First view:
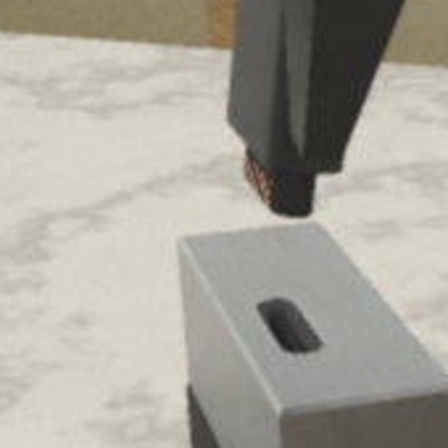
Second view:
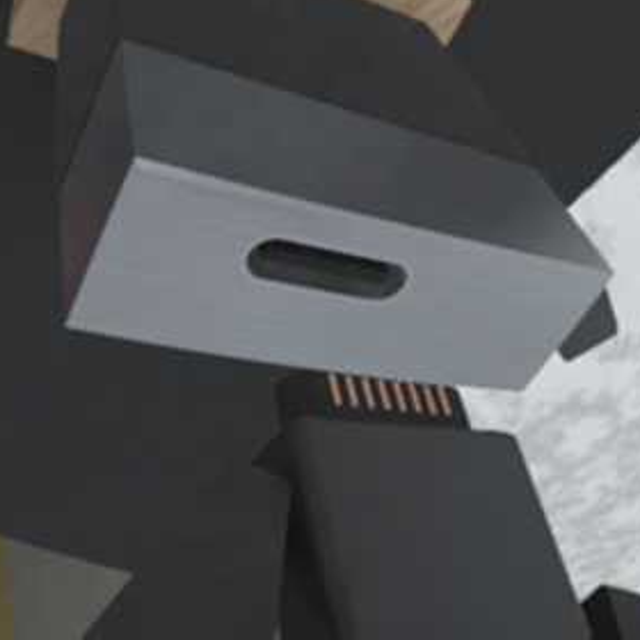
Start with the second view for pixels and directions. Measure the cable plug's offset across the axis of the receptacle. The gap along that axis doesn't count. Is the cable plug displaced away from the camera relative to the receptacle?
No
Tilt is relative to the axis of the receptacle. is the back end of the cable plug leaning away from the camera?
yes
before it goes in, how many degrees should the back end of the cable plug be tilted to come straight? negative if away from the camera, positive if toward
+7°
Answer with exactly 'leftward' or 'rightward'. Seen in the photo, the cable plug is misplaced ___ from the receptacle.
leftward
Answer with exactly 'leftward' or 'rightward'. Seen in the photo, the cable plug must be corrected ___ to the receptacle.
rightward
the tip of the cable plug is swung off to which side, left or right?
right
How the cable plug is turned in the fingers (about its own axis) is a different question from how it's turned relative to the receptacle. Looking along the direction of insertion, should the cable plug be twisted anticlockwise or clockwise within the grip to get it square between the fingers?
anticlockwise
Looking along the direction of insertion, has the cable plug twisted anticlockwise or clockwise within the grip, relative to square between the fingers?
clockwise
